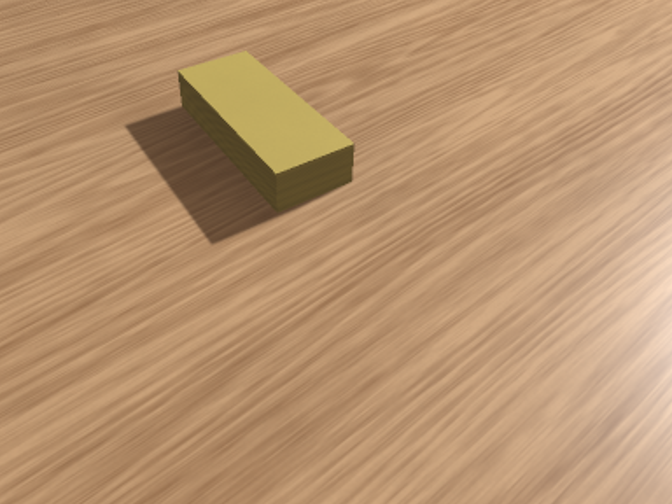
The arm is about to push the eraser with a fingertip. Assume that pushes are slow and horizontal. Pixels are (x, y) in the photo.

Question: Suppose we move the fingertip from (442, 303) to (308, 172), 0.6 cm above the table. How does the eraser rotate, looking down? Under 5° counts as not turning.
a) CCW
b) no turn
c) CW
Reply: b
